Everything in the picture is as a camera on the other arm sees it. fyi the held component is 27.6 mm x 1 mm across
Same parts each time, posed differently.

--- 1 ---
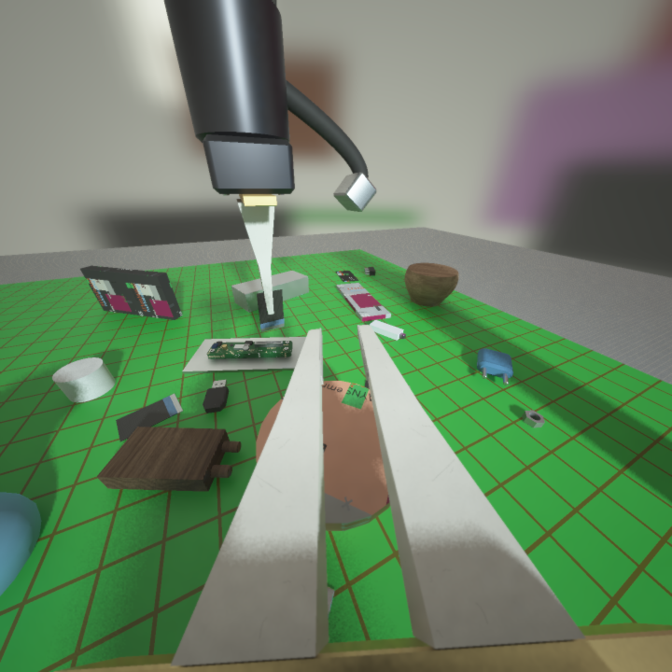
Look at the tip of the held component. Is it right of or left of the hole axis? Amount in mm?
Right, 7 mm
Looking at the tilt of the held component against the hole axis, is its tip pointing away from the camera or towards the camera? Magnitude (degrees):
0°

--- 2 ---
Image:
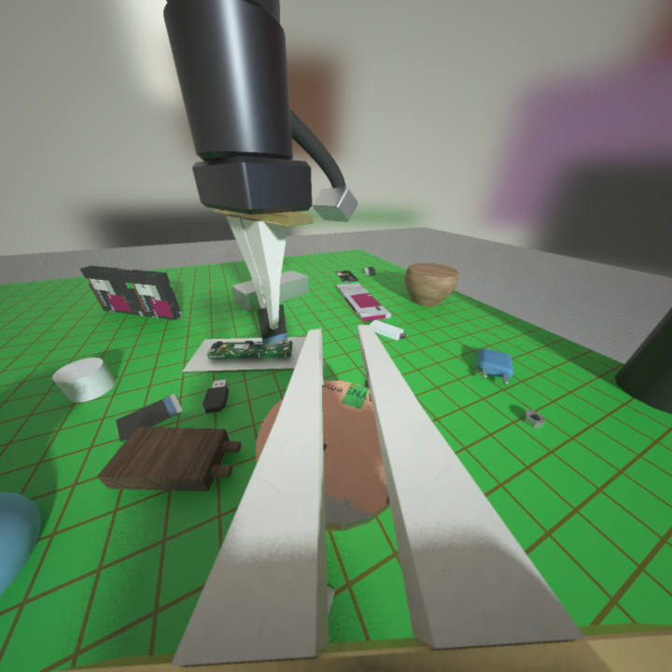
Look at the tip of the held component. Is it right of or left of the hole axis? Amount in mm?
Right, 7 mm
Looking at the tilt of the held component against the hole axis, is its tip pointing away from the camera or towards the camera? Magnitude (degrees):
0°
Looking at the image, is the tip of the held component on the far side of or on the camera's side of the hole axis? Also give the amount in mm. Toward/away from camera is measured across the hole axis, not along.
Camera's side, 15 mm

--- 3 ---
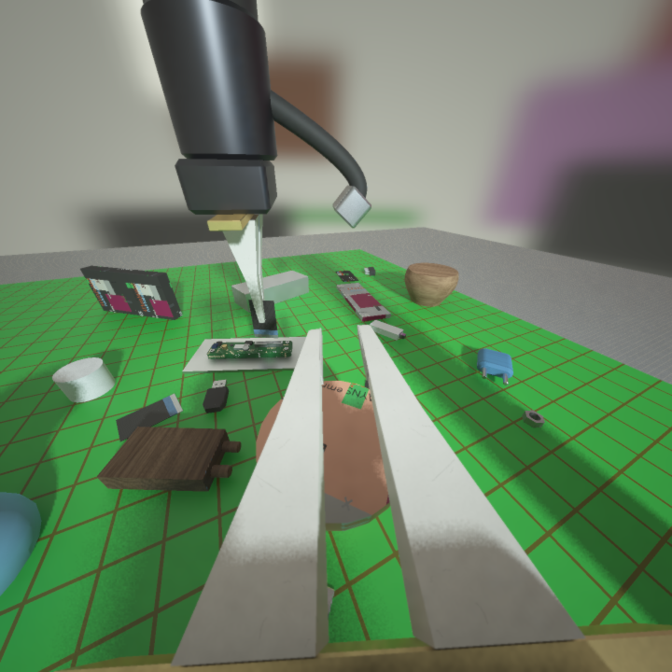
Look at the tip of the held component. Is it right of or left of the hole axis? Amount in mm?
Left, 1 mm
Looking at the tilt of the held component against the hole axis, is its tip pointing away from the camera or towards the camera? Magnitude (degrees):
Towards, 3°
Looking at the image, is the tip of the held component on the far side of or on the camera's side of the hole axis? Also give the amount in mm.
Camera's side, 2 mm

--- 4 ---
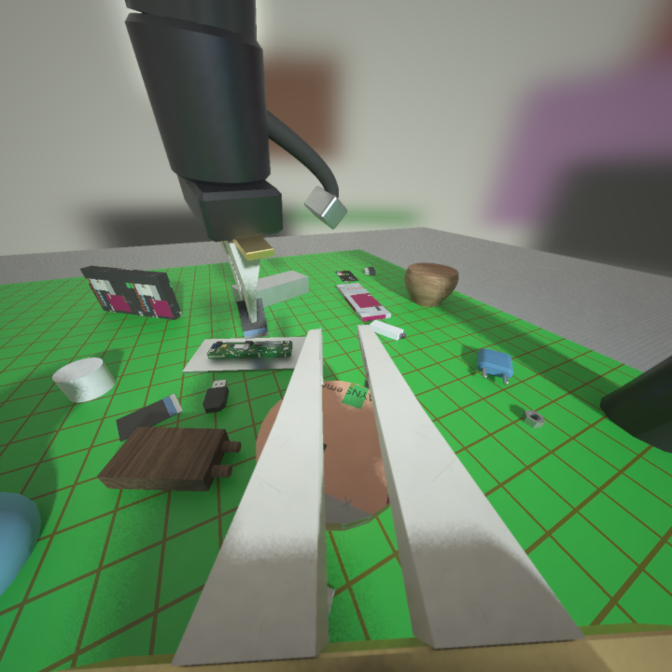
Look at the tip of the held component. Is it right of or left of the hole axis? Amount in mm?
Left, 12 mm
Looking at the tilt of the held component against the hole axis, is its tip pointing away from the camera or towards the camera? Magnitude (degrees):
Towards, 17°
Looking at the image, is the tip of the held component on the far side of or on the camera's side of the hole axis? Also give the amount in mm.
Far side, 10 mm
